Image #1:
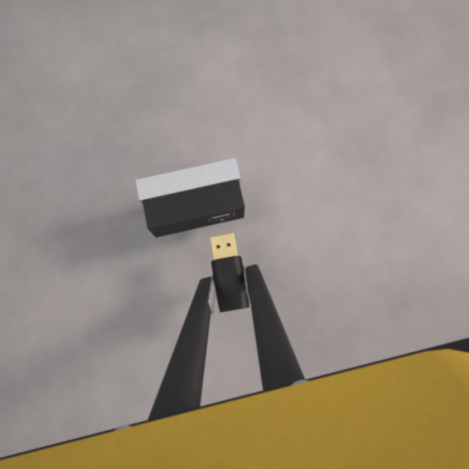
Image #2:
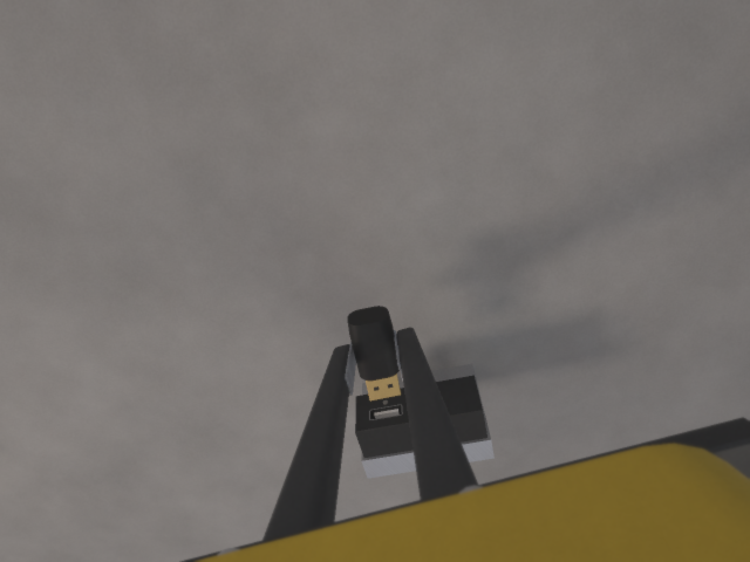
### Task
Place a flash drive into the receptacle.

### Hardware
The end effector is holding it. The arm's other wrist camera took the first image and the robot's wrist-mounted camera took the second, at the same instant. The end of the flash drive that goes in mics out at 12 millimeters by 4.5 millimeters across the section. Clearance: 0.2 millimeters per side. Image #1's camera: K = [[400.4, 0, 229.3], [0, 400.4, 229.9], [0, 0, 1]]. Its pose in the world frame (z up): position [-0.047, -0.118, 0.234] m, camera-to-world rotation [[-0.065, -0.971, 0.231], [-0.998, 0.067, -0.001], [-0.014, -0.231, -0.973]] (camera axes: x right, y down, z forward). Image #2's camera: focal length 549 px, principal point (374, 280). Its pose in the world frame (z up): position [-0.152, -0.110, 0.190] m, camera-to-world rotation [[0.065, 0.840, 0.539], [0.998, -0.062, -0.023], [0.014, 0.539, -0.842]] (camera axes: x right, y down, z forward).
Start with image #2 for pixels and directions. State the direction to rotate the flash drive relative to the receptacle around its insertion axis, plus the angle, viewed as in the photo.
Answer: clockwise, 5°
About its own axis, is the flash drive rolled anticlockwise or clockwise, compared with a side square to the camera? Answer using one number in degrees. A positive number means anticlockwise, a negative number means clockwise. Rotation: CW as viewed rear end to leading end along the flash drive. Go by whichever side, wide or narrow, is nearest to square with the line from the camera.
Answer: -2
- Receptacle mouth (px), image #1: (221, 217)
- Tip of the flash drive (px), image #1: (222, 235)
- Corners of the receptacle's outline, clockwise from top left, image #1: (209, 218), (233, 213), (233, 215), (209, 220)
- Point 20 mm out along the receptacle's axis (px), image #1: (230, 254)
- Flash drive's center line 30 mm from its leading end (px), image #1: (232, 294)
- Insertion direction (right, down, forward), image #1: [-0.22, -0.95, 0.23]
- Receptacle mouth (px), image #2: (385, 412)
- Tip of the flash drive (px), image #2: (385, 394)
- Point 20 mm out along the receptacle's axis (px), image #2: (374, 375)
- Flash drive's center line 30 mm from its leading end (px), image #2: (371, 332)
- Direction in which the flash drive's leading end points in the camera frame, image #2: [0.17, 0.84, 0.52]
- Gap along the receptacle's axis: 9.6 mm
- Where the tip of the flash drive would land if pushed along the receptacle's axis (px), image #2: (390, 411)
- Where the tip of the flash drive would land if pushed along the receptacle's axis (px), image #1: (218, 217)
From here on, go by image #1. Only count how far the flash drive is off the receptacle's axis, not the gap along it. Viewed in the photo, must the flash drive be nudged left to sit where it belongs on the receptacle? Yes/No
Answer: No
